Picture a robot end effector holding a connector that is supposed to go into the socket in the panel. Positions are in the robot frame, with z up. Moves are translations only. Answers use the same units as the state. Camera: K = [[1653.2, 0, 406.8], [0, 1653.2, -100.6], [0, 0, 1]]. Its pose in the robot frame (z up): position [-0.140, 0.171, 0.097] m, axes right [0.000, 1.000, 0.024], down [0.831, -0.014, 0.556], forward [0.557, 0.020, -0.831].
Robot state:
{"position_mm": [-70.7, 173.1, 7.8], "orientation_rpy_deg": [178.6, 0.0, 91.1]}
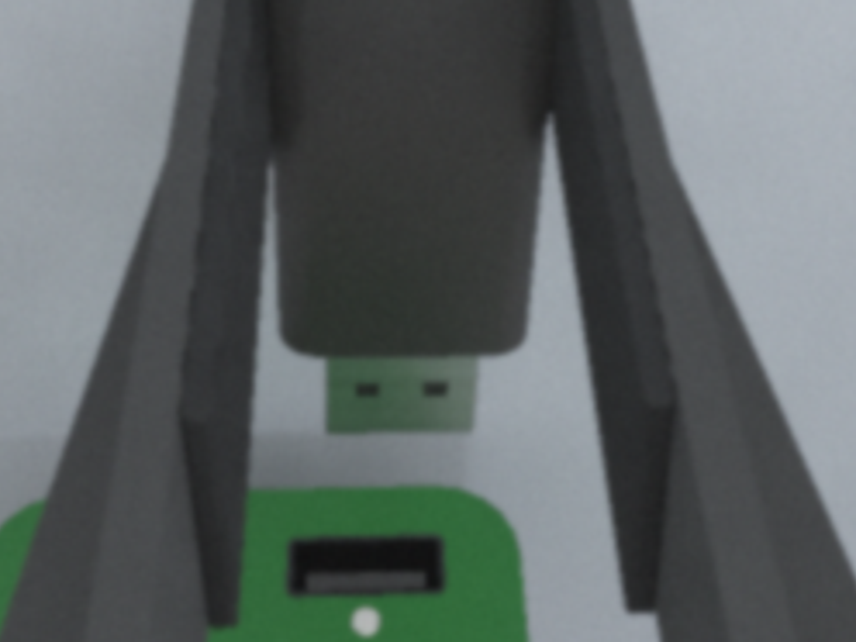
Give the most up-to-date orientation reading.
[178.6, 0.0, 91.1]
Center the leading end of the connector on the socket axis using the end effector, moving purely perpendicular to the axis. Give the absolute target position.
[-70.7, 170.2, 13.0]
